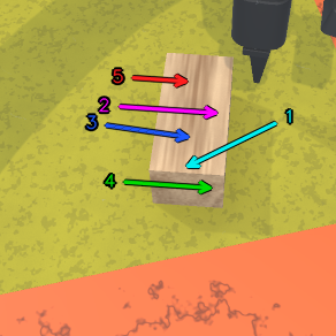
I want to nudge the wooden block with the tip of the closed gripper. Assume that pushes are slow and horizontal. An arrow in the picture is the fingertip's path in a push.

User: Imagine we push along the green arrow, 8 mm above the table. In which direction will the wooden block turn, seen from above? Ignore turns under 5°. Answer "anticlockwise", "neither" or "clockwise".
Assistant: anticlockwise
